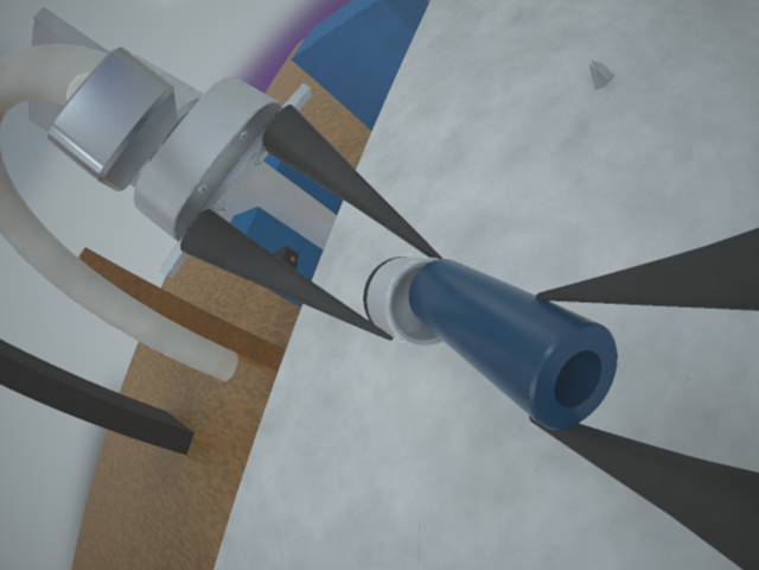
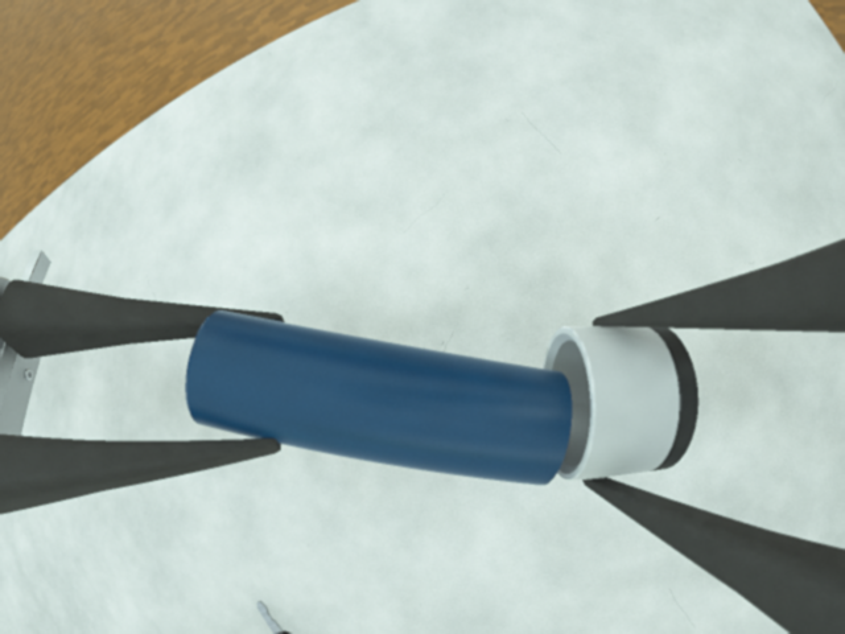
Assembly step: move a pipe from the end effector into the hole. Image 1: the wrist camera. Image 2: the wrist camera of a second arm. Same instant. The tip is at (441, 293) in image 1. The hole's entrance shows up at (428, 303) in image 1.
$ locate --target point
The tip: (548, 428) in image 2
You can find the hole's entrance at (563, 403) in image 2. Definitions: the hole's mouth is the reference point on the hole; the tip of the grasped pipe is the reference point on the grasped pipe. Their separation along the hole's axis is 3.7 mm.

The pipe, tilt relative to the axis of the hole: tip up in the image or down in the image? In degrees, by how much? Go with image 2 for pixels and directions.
down, 10°
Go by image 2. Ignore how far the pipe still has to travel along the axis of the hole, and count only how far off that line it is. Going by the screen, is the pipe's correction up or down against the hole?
The correction is up on the screen.
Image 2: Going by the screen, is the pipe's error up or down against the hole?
The error is down on the screen.
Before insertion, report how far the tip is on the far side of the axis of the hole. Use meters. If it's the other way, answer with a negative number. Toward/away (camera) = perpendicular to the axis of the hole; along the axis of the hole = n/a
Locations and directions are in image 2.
0.0024
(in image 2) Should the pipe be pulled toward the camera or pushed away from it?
pulled
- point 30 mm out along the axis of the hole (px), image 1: (461, 312)
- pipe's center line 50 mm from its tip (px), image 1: (494, 326)
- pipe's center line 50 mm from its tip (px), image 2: (376, 401)
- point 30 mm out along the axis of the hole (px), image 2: (459, 407)
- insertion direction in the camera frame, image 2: [1.00, 0.00, 0.06]
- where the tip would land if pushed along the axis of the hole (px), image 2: (561, 427)
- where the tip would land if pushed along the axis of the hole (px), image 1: (437, 292)
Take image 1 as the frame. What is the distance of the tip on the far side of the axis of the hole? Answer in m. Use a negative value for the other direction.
0.0037
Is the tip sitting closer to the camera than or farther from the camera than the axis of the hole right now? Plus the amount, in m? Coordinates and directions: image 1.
farther, 0.0037 m
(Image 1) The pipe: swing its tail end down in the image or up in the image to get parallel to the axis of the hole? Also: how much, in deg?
up, 10°
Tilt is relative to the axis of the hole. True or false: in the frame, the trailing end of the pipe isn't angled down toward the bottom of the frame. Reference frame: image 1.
False
